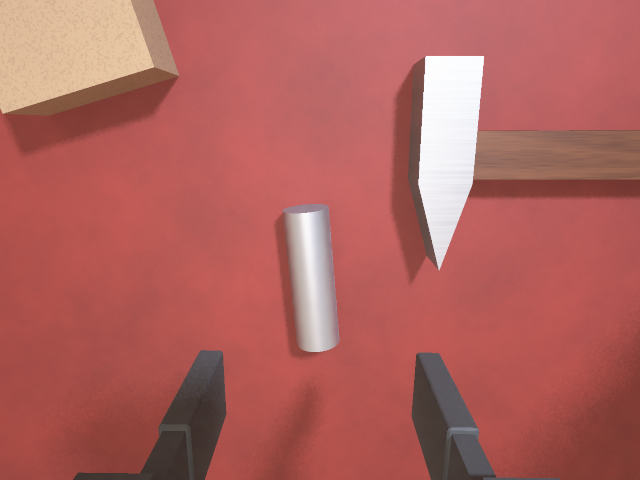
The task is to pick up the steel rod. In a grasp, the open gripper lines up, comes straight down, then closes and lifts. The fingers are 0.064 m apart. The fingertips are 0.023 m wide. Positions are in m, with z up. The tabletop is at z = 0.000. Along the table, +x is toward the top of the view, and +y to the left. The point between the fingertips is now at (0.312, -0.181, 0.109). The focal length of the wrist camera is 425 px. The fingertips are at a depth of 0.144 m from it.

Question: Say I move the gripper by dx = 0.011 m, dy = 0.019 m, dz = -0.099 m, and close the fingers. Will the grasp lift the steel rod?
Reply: Yes
